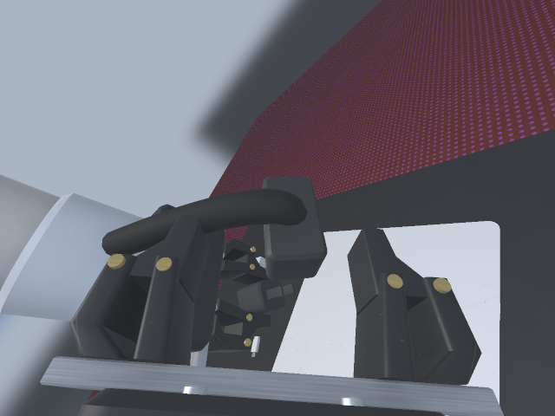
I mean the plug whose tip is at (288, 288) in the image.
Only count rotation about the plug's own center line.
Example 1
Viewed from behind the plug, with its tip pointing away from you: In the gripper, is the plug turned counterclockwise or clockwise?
Clockwise
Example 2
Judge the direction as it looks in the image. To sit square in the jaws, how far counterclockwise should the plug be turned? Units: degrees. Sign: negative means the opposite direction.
-20
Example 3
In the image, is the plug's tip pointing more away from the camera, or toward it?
Toward
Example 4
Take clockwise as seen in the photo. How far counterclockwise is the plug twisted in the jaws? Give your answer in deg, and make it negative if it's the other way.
+20
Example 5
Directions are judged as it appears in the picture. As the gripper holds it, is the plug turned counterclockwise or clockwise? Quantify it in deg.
20° counterclockwise
